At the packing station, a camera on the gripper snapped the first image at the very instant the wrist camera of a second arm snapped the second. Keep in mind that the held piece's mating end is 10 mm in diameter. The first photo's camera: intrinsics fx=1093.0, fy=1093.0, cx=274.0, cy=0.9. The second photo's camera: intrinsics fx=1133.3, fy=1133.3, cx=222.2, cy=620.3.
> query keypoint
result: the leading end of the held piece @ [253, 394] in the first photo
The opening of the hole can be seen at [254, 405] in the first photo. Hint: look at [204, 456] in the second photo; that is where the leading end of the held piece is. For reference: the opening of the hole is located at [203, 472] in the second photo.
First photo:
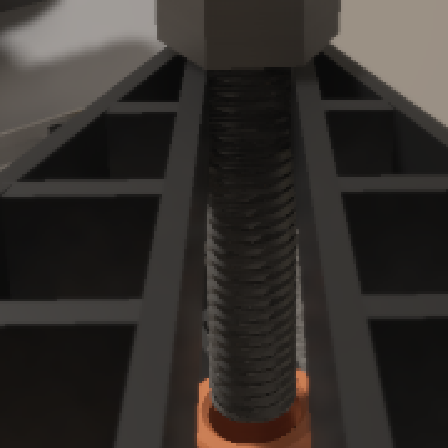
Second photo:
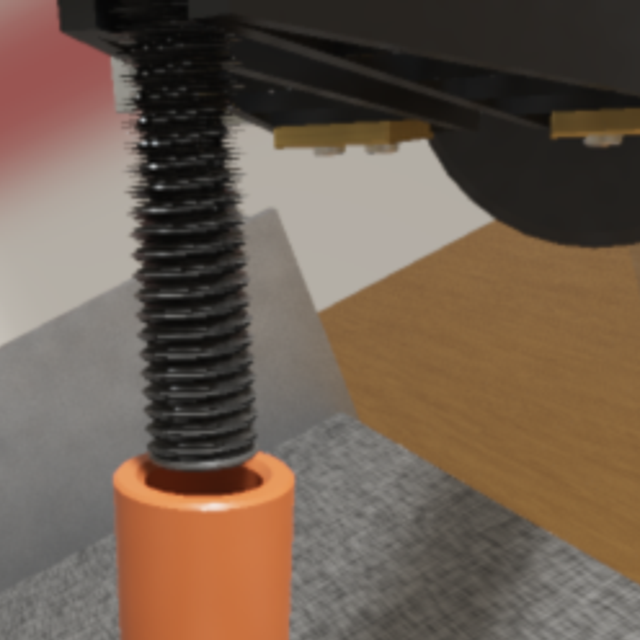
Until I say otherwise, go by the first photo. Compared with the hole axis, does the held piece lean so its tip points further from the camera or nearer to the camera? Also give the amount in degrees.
Further, 0.9°
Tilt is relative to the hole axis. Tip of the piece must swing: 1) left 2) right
2
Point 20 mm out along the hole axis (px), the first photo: [238, 253]
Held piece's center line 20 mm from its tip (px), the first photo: [251, 241]
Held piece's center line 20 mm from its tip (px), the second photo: [187, 215]
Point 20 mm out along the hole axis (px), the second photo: [203, 235]
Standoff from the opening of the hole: 1.5 mm
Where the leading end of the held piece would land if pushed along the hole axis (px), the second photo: [204, 472]
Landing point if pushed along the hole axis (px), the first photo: [254, 405]
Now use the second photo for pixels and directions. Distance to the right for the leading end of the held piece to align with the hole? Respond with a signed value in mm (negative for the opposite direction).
0.0
